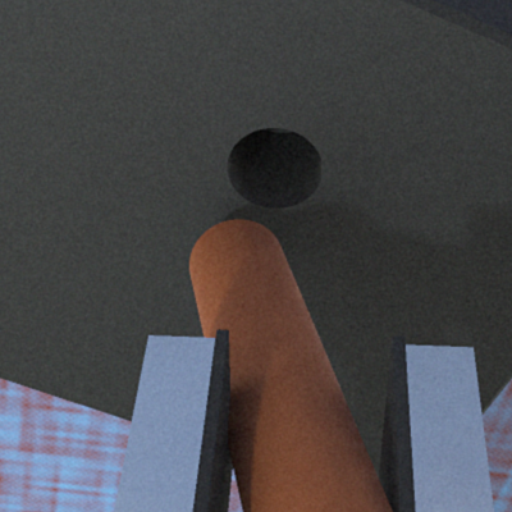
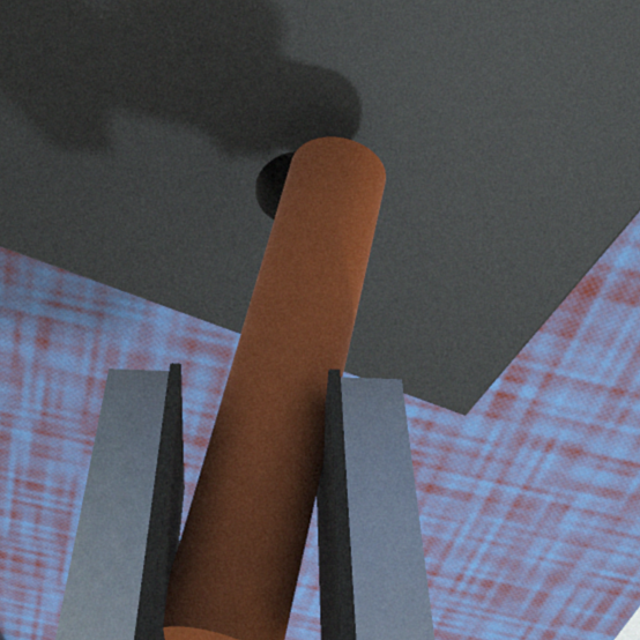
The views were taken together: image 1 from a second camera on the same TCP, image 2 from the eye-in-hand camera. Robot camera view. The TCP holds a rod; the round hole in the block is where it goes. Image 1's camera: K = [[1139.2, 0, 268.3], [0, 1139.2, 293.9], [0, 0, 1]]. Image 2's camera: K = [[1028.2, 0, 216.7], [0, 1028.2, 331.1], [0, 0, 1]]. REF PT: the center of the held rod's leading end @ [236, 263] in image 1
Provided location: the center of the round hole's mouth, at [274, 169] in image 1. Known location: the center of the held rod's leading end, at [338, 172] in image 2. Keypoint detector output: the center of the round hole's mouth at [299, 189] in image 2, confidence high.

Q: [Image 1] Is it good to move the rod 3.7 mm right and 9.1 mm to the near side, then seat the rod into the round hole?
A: Not yet. Swing the rod's back end 10 deg left and 16 deg to the far side, pivoting on its leading end. Then make that move, and push it straight in.
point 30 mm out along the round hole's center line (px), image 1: [262, 318]
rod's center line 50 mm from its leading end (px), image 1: [305, 480]
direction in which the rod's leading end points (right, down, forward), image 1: [-0.15, -0.42, 0.90]
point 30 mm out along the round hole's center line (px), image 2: [301, 325]
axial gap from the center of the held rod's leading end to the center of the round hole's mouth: 9.3 mm
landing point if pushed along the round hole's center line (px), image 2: [335, 136]
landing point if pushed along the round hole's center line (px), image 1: [241, 221]
